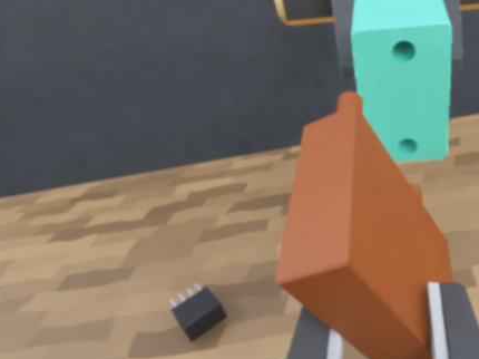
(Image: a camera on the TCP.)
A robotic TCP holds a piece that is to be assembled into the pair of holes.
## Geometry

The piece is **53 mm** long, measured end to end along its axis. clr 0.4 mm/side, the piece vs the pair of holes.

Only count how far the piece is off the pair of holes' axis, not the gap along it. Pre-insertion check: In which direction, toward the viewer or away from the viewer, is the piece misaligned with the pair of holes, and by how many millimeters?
Toward the viewer, 2.5 mm
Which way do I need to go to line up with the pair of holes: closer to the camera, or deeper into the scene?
Deeper into the scene.
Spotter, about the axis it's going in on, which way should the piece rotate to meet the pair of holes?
Clockwise
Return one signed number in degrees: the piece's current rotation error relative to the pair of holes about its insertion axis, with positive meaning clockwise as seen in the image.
-23
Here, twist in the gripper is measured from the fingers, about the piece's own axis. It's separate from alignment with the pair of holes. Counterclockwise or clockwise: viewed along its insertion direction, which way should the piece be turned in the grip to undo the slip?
It should be turned clockwise in the grip.
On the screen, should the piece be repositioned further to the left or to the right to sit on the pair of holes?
It should be repositioned further to the right.
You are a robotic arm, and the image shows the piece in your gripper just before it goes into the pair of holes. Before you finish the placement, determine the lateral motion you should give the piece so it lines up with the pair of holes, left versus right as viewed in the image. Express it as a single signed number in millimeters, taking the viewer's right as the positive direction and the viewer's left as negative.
+7.5 mm
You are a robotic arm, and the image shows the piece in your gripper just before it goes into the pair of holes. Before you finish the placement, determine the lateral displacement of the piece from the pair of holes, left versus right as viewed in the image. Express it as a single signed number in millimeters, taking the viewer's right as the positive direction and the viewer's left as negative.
-7.5 mm
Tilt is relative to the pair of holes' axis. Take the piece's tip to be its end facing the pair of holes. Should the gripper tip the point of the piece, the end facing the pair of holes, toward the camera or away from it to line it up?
Away from it
